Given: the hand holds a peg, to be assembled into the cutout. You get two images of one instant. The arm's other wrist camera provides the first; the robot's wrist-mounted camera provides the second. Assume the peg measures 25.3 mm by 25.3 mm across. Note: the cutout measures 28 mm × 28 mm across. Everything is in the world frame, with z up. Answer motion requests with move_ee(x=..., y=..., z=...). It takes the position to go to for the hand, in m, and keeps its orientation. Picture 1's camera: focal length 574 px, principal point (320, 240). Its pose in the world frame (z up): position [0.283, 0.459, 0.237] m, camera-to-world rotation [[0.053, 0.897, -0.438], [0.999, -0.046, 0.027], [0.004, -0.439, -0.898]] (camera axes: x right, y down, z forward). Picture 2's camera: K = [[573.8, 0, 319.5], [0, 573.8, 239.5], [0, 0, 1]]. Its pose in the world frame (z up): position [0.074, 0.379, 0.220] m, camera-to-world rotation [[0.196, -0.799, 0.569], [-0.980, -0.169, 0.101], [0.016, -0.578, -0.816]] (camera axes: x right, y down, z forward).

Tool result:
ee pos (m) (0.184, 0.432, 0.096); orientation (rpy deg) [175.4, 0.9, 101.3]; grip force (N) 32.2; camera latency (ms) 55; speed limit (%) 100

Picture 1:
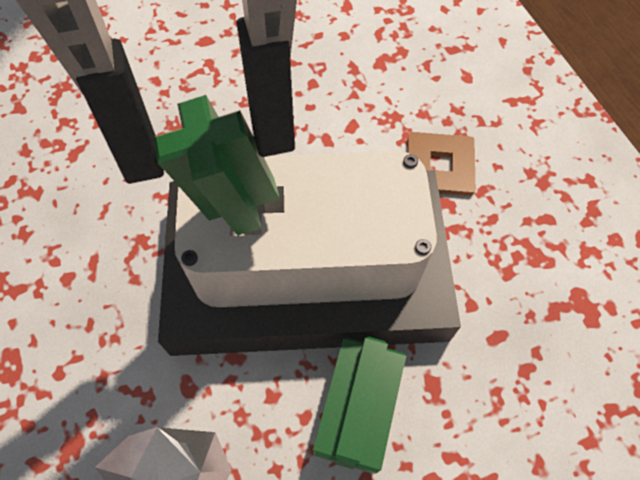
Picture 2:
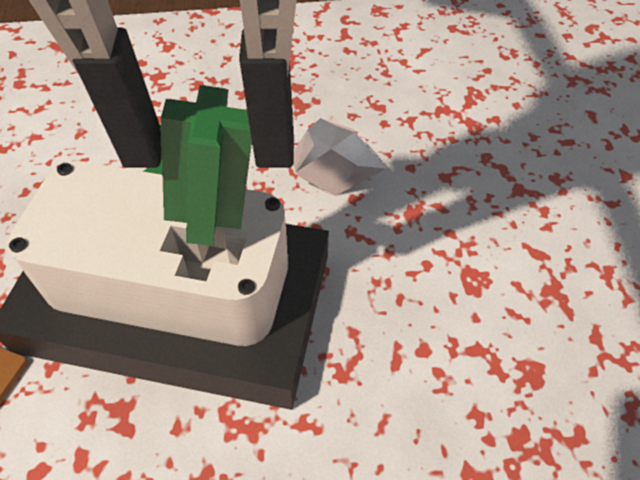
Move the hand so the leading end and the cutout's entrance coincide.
move_ee(x=0.179, y=0.432, z=0.087)

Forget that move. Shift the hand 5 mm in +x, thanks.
move_ee(x=0.189, y=0.432, z=0.096)
